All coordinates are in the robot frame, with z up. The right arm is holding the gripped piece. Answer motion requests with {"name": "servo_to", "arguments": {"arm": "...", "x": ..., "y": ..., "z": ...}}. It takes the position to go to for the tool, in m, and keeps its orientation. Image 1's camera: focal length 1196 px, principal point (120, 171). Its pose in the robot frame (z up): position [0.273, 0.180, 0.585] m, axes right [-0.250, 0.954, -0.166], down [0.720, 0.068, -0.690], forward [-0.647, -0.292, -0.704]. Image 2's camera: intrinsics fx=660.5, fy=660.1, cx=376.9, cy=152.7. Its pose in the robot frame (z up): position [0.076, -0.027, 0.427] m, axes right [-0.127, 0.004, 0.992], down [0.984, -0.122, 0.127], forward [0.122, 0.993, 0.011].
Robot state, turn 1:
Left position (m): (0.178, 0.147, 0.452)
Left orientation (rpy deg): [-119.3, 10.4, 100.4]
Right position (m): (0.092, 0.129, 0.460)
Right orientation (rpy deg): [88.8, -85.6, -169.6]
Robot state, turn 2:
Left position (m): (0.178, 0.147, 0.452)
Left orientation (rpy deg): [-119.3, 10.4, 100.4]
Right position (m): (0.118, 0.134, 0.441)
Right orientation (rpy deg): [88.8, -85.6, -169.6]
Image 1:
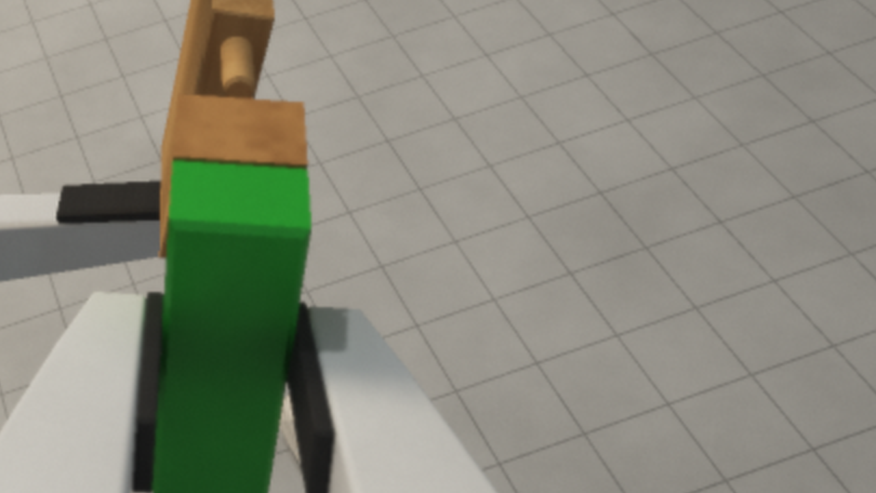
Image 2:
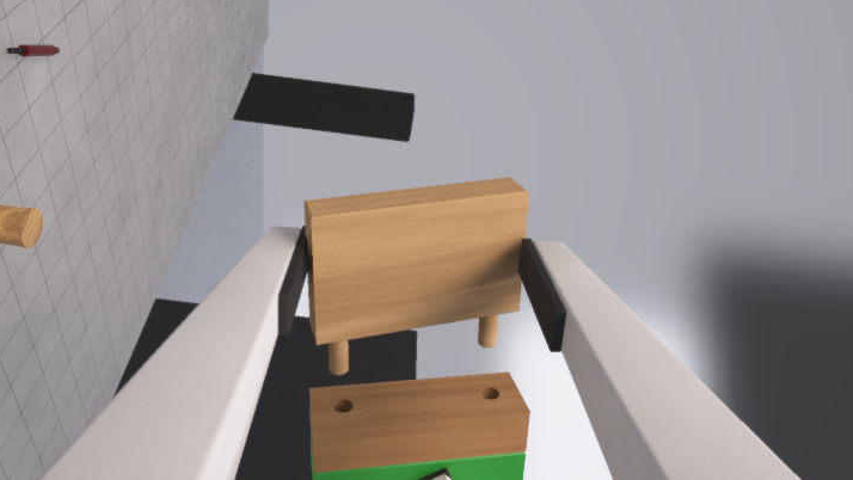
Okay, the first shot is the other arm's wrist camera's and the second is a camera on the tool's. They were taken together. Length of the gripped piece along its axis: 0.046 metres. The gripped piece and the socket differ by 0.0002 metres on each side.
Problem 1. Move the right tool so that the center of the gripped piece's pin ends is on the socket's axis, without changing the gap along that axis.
{"name": "servo_to", "arguments": {"arm": "right", "x": 0.117, "y": 0.136, "z": 0.442}}
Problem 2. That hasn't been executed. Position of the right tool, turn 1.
(0.092, 0.129, 0.460)
